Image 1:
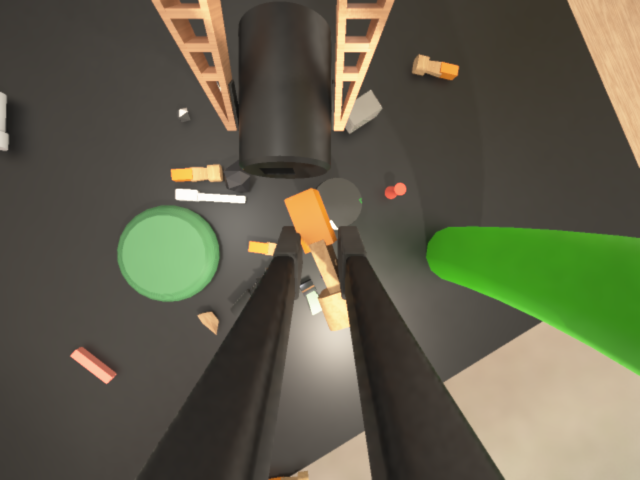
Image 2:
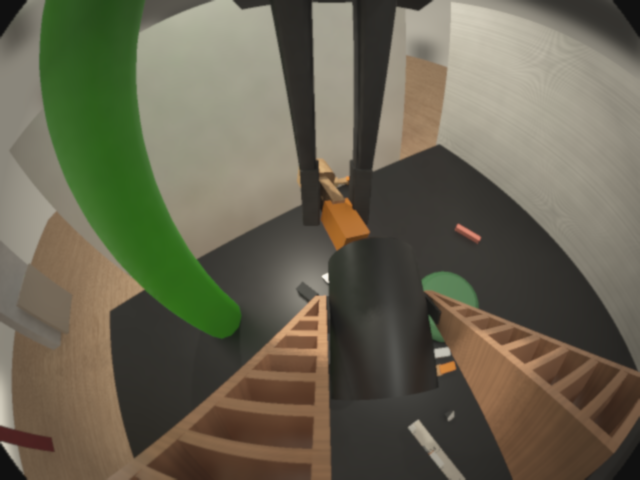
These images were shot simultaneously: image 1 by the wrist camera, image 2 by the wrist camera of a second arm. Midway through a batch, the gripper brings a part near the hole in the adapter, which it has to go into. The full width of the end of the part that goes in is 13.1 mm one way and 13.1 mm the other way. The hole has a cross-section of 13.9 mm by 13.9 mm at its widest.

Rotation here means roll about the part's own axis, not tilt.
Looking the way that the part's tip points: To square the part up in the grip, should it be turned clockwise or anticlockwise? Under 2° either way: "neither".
clockwise
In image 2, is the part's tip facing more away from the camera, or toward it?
toward
